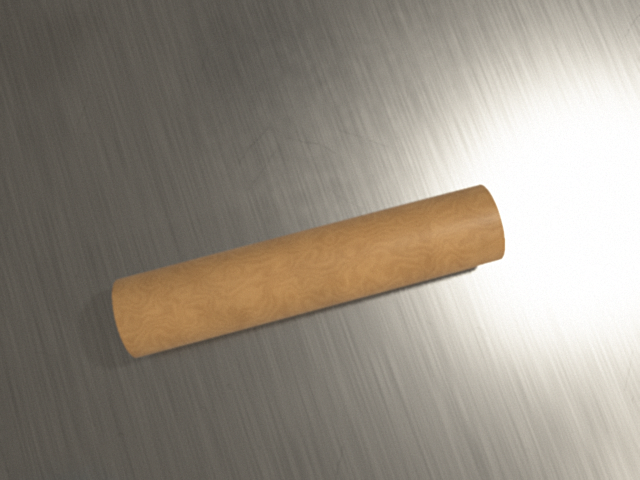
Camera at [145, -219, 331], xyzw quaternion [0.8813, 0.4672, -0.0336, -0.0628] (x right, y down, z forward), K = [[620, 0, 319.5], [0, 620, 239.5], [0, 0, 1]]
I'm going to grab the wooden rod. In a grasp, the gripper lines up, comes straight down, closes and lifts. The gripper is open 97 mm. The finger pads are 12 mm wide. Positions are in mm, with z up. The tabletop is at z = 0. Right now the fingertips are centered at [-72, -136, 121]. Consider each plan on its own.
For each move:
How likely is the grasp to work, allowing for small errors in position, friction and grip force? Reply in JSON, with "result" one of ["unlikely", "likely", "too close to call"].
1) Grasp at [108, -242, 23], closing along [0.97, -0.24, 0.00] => {"result": "too close to call"}
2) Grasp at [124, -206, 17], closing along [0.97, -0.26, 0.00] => {"result": "likely"}
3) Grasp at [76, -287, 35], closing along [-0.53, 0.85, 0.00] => {"result": "unlikely"}
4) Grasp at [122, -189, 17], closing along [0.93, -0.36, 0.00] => {"result": "likely"}
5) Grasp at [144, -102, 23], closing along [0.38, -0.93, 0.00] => {"result": "unlikely"}
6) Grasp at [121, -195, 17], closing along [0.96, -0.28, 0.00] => {"result": "likely"}
